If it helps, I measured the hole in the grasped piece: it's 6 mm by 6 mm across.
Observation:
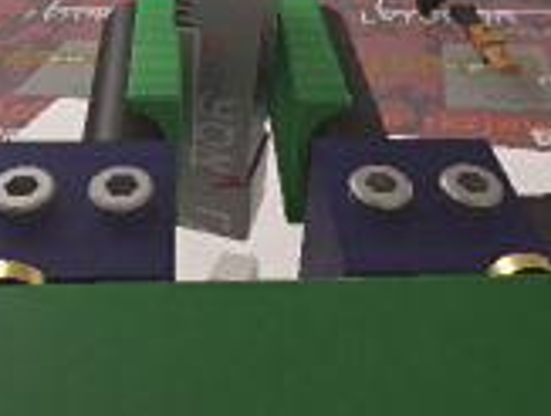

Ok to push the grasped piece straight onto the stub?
No. Tilt the grasped piece's back end 7.2 deg left and 7.4 deg away from the camera, pivoting on its lower end. Turn it 4.4 deg clockwise, as seen from its back end. Move the grasped piece 1.0 mm right and 2.1 mm away from the camera. Then push it straight on.
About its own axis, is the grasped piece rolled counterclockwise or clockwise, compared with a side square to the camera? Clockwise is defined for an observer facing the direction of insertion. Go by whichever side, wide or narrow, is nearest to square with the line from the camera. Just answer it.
clockwise
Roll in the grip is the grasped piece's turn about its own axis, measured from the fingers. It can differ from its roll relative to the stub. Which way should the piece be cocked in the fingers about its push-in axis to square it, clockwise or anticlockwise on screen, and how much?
anticlockwise, 19.3°
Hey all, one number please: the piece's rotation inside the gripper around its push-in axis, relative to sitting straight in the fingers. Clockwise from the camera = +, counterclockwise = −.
19.3°
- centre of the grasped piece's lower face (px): [220, 208]
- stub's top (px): [233, 266]
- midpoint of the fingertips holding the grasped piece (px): [224, 43]
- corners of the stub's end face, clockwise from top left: [222, 251], [257, 256], [244, 282], [208, 276]
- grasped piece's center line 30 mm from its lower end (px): [230, 15]
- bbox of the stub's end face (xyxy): [208, 251, 257, 282]
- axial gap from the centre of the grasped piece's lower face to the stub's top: 11.4 mm
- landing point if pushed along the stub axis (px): [227, 277]
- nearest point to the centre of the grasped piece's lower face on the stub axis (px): [226, 198]
